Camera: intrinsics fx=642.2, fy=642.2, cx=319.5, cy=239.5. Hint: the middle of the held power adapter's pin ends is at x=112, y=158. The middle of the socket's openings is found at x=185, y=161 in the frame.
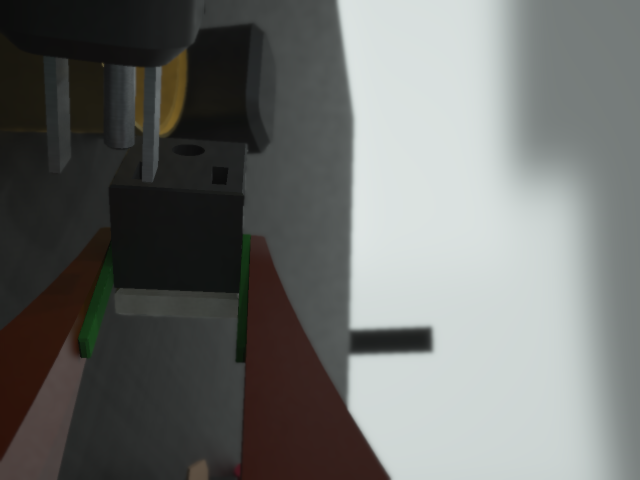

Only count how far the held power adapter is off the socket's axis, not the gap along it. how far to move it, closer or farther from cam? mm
farther, 12.2 mm

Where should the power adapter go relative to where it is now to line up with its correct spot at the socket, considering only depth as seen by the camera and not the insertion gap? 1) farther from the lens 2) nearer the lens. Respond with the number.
1

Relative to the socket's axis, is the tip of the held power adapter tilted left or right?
Left

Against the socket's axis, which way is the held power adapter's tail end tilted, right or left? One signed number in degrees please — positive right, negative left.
3

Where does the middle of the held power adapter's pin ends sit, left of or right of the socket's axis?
Left

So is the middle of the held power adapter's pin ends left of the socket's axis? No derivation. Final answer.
Yes
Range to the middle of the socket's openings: 11.8 cm
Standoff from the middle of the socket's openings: 0.53 cm
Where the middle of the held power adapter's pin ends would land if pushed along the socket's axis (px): x=114, y=190
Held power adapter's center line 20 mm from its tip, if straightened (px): x=105, y=24
